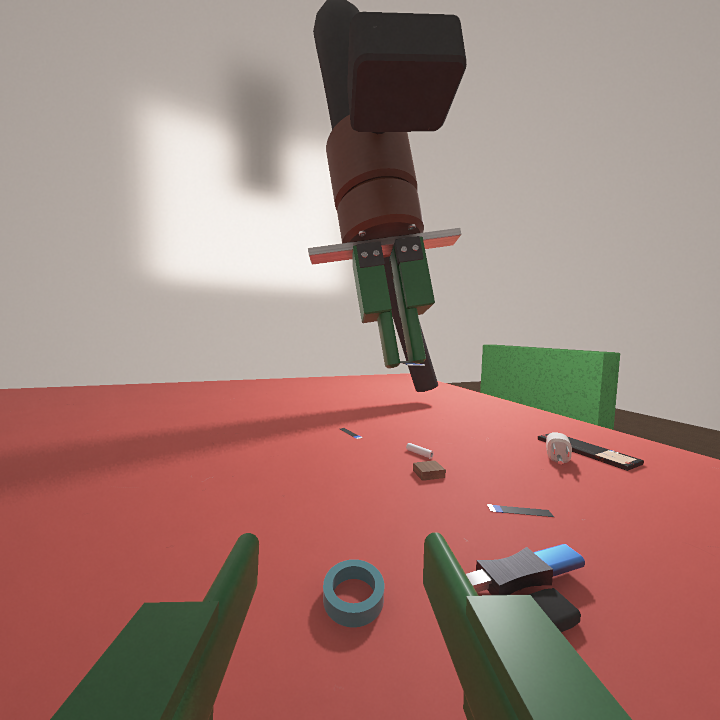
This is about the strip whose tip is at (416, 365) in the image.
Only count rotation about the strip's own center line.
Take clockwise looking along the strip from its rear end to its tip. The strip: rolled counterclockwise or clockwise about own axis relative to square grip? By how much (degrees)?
counterclockwise, 9.7 degrees
